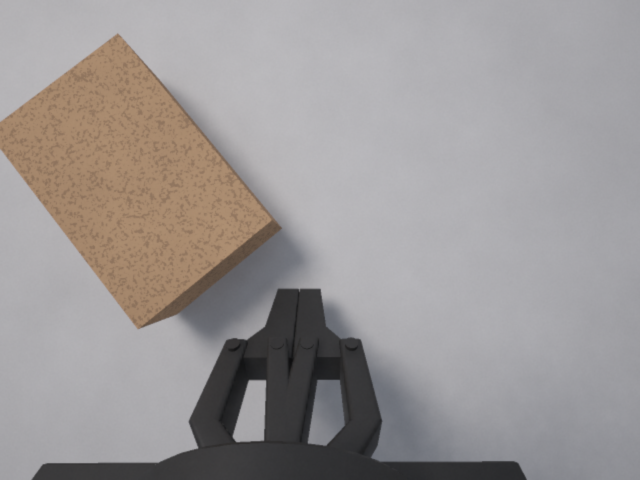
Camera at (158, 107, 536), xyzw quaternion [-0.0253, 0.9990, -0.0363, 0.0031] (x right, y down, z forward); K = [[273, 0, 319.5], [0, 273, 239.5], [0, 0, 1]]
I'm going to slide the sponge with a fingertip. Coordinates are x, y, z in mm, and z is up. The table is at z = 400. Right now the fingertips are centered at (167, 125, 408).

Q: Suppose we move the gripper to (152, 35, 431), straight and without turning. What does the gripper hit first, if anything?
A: Nothing
